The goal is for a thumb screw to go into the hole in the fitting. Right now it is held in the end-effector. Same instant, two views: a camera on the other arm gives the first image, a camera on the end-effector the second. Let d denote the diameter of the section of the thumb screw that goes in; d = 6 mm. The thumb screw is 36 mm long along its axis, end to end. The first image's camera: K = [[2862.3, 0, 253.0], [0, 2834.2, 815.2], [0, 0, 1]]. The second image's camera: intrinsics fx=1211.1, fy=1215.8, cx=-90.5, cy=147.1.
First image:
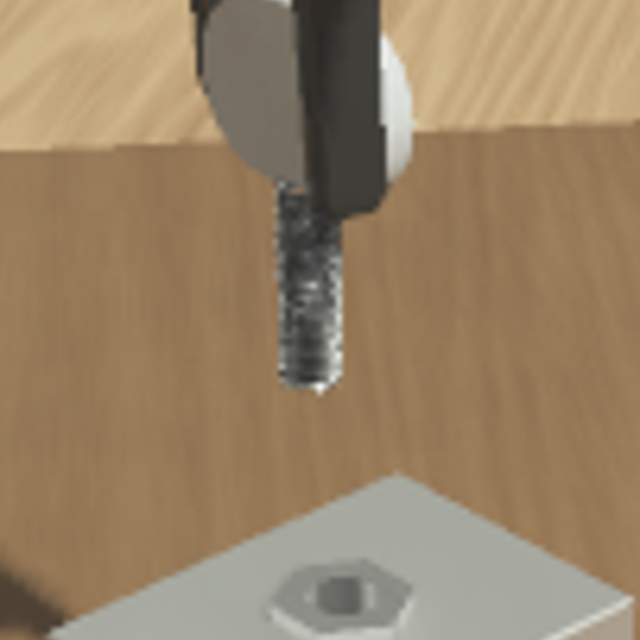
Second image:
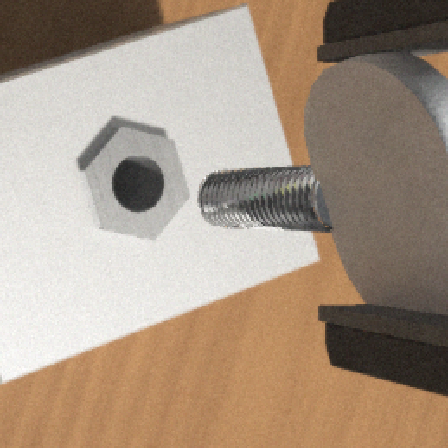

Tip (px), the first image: (311, 378)
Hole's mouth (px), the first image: (343, 596)
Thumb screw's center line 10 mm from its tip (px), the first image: (309, 279)
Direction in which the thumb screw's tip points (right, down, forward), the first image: [0.03, 0.81, 0.58]
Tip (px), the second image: (221, 198)
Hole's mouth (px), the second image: (138, 183)
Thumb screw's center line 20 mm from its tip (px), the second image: (345, 198)
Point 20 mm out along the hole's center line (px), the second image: (223, 184)
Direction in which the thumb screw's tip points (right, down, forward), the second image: [-0.28, 0.04, 0.96]
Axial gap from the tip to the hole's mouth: 25.6 mm
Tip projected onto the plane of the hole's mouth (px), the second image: (111, 195)
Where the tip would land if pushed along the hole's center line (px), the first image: (315, 611)
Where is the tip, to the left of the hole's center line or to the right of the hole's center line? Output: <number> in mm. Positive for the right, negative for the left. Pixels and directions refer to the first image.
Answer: -2.7
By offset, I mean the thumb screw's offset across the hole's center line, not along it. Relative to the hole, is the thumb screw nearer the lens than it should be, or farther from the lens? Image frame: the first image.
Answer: Nearer
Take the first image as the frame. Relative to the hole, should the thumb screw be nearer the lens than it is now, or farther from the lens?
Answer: Farther
